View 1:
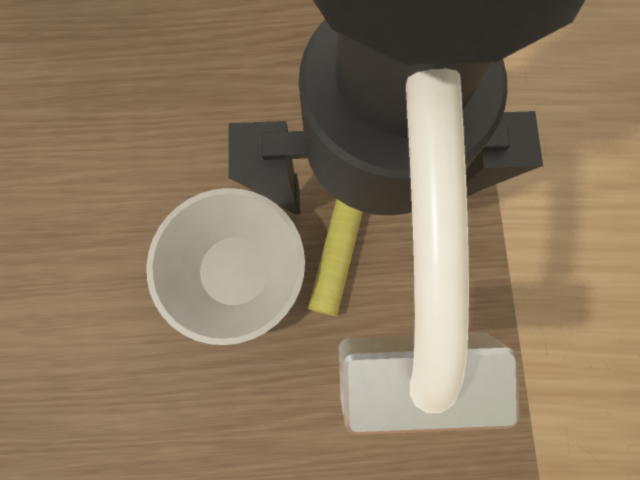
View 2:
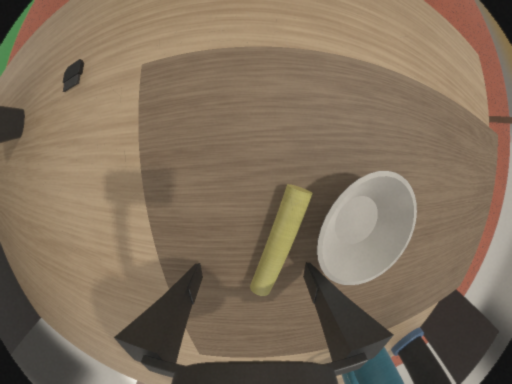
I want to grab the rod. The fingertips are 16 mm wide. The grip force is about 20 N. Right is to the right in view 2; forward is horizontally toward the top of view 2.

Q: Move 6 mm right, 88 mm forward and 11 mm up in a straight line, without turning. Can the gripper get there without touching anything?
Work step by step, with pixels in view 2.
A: Path of the gripper's tip: [253, 271] to [262, 165]
Height above the table: 5 mm to 16 mm
After 3 mm, a finger hits the bowl at [328, 276].
Answer: No
